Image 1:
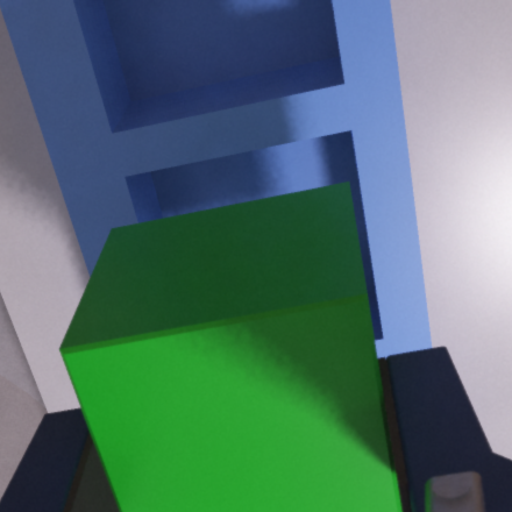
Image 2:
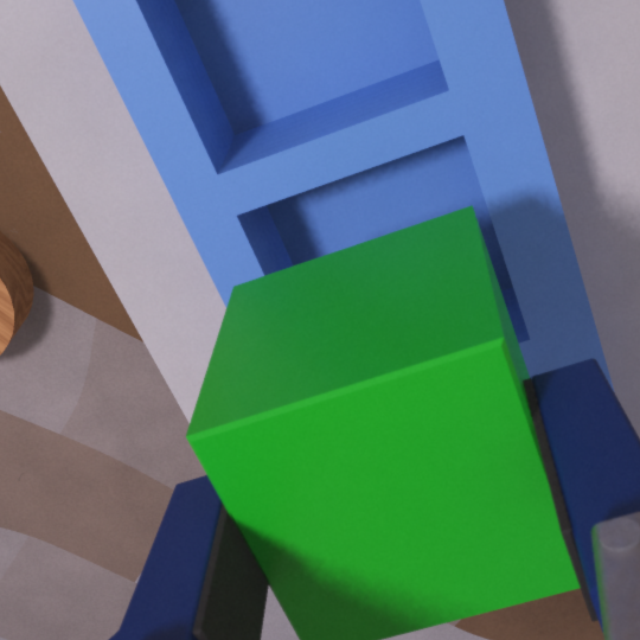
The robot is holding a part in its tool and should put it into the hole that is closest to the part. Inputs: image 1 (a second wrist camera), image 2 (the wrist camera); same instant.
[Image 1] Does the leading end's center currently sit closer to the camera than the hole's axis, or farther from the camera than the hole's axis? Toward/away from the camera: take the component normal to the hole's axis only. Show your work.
Image 1: leading end at (254, 312), hole at (260, 261)
Image 2: leading end at (393, 349), hole at (388, 279)
Let g be the gap along the axis, d the offset away from image 1's camera, and s the offset to the right in image 1
s ≈ -0.5 mm
In image 1 it looks 10.2 mm out along the axis: 0.38 g + 0.92 d = 10.2
In image 2 it looks 13.4 mm out along the axis: 0.43 g - 0.9 d + 0.03 s = 13.4
Solving: g = 29.2 mm, d = -1.0 mm
Answer: closer
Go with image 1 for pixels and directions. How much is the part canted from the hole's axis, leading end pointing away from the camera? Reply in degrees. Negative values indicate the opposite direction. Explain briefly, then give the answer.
If it were straight, the part would be seen about 26° from end-on
It's seen about 26° from end-on
Its back end leans 26 - 26 = 0°
Answer: 0
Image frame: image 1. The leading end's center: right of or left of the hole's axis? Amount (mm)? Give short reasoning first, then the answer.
Leading end at (254, 312), hole at (260, 261)
Gap along the axis ≈ 29.2 mm
Pushed straight in, it lands at (258, 257)
Its miss has a component of 2.0 px left
Scale that way ≈ 4.37 px/mm
Offset = 2.0 / 4.37 = 0.5 mm
Answer: 0.5 mm left
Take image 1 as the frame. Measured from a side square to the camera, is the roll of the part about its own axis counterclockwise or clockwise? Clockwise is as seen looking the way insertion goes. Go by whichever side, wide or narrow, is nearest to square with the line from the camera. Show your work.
Across its leading end, its midline runs from (148, 331) to (363, 292)
Square to the camera, that would run from (143, 304) to (363, 321)
So it's rolled about 16° counterclockwise
Answer: counterclockwise
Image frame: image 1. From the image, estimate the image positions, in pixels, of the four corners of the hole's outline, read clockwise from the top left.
(124, 176), (351, 130), (383, 339), (182, 373)
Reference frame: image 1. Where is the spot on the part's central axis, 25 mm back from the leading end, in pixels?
(249, 374)
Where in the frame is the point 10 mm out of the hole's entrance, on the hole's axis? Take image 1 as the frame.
(258, 279)
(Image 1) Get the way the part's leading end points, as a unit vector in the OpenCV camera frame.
[0.03, -0.56, 0.83]
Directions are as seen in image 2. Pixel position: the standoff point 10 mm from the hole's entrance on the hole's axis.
(389, 300)
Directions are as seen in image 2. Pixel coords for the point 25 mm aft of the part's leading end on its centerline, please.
(394, 422)
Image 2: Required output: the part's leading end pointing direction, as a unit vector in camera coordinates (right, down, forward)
[0.01, -0.49, 0.87]
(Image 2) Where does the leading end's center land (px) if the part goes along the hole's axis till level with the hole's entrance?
(391, 284)
